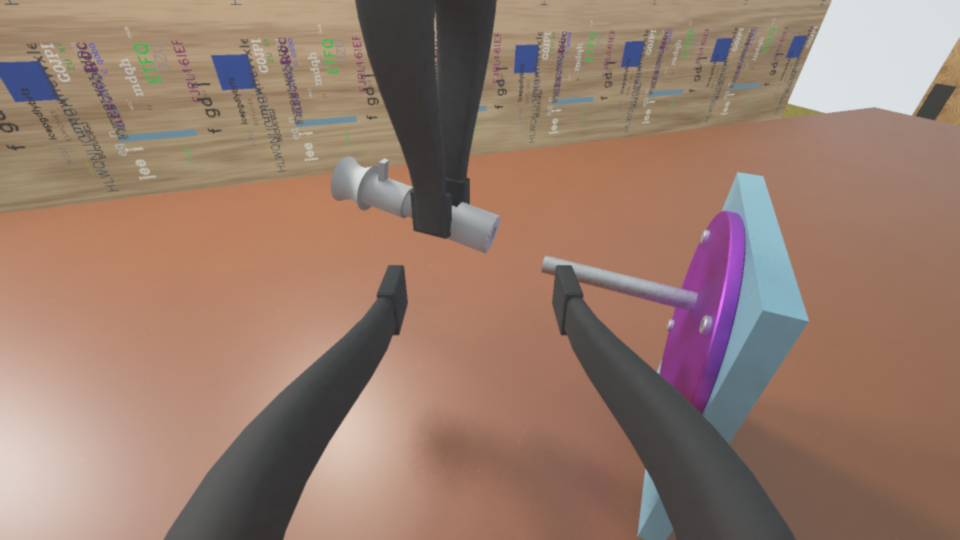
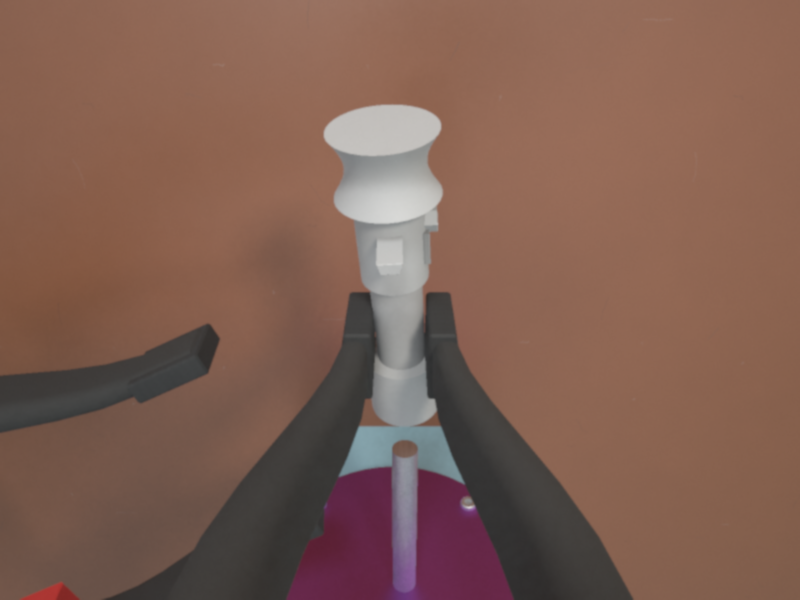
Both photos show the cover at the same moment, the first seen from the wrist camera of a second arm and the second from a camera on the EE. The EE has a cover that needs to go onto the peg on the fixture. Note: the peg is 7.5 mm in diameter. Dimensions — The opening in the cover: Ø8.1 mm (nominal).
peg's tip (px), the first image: (544, 264)
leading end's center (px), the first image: (492, 234)
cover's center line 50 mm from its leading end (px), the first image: (390, 196)
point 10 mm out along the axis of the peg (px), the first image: (521, 258)
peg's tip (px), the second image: (404, 448)
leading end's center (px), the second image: (405, 400)
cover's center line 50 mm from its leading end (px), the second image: (391, 239)
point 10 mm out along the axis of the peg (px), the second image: (405, 421)
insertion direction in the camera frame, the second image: [0.00, 0.87, 0.49]
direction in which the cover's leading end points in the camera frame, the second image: [0.06, 0.77, 0.64]
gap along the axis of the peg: 23.9 mm
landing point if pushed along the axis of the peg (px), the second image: (405, 469)
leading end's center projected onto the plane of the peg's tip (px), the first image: (546, 247)

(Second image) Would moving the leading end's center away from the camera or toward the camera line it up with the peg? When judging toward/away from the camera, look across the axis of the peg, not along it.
away

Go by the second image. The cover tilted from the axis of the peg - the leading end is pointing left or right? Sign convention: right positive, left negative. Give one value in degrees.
4

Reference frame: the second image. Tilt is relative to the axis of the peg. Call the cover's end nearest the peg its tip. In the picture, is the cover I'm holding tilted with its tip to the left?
No

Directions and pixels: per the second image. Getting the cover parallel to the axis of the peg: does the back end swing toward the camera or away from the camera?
away

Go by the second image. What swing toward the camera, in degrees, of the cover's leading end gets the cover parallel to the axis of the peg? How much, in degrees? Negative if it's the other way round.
11

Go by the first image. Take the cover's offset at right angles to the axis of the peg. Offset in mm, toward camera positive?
4.4 mm
